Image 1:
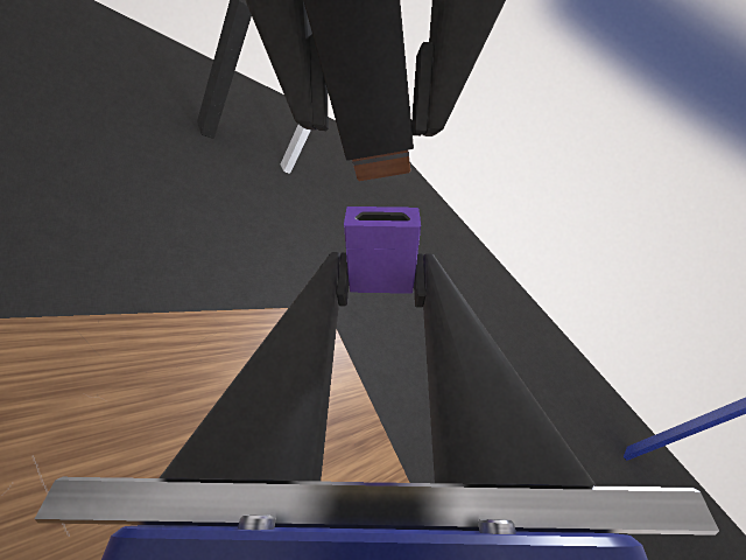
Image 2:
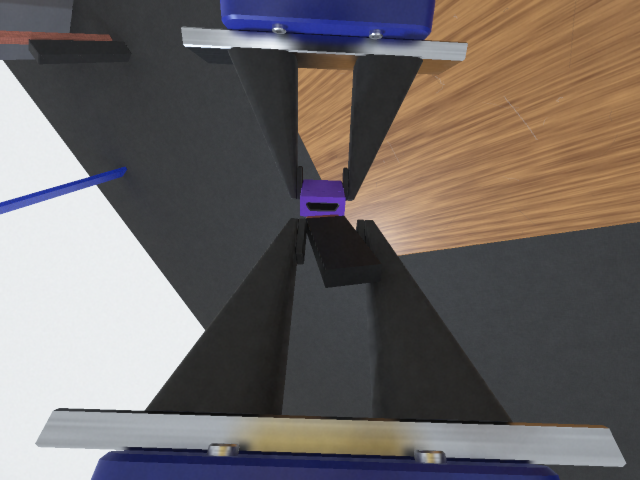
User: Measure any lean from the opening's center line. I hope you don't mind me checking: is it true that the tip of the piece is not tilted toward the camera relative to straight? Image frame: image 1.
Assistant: Yes
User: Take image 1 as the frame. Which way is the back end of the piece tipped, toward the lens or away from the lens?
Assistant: Toward the lens
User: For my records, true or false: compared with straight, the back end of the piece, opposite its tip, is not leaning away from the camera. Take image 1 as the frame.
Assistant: True
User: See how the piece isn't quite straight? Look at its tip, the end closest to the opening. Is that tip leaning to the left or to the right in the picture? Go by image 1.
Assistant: Right
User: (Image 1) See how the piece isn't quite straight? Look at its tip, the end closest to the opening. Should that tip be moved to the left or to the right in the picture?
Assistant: Left
